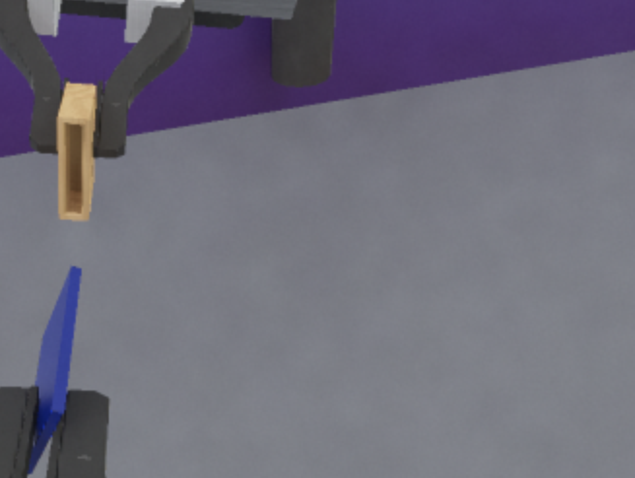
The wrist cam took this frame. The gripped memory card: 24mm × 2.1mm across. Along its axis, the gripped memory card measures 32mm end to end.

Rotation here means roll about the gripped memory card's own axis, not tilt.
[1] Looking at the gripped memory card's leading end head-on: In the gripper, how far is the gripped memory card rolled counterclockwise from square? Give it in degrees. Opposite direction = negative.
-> 16
